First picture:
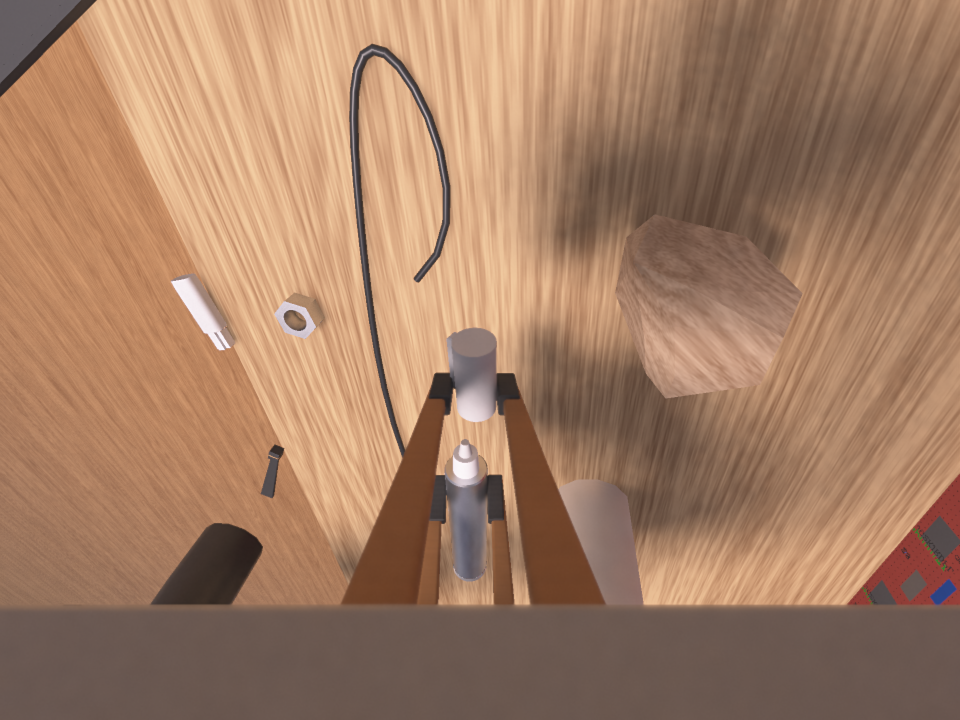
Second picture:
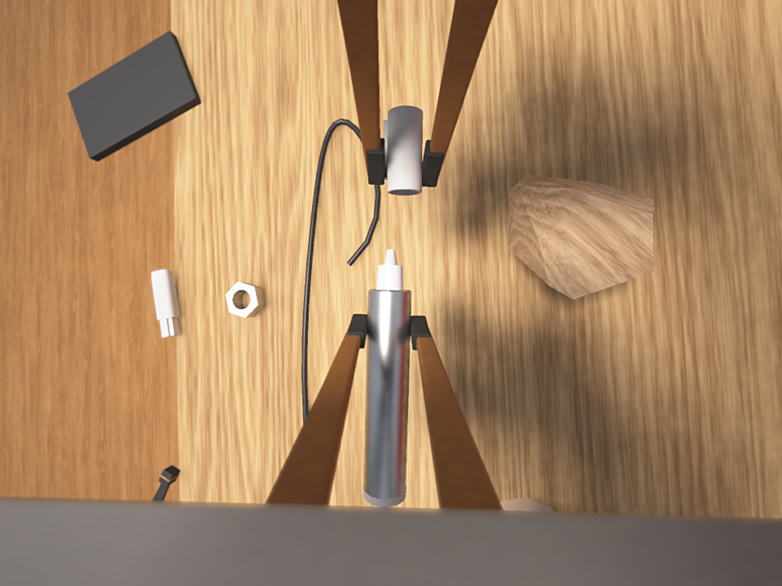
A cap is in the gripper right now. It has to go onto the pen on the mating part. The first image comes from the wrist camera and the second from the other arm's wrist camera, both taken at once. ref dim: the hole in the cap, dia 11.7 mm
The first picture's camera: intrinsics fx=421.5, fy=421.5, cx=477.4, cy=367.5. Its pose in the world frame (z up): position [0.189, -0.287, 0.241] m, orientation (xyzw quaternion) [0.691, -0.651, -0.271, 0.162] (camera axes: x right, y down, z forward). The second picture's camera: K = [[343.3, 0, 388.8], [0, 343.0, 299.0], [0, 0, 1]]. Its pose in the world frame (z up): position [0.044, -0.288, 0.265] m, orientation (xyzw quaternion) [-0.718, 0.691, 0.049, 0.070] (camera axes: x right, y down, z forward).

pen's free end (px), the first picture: (465, 442)
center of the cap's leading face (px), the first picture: (476, 407)
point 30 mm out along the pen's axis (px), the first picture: (462, 386)
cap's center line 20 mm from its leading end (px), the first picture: (475, 365)
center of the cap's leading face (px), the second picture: (404, 192)
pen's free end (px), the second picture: (391, 249)
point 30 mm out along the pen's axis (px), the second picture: (393, 175)
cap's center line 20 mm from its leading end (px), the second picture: (405, 140)
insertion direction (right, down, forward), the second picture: [-0.03, 1.00, 0.05]
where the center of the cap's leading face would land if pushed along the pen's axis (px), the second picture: (402, 249)
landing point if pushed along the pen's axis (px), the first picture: (477, 448)

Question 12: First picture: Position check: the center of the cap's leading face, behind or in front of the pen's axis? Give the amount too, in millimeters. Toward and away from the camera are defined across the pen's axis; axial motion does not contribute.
in front, 3.1 mm

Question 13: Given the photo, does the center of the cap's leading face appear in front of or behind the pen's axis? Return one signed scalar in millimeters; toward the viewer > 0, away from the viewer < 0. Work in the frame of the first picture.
3.1

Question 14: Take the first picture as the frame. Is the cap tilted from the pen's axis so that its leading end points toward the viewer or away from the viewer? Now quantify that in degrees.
away, 3.4°

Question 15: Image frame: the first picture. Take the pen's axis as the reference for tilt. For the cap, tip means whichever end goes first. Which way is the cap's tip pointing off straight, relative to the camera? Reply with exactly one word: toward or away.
away

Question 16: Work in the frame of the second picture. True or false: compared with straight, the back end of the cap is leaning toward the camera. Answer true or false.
true

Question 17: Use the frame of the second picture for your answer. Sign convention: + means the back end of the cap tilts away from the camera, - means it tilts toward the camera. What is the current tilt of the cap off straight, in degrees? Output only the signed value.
-3.5
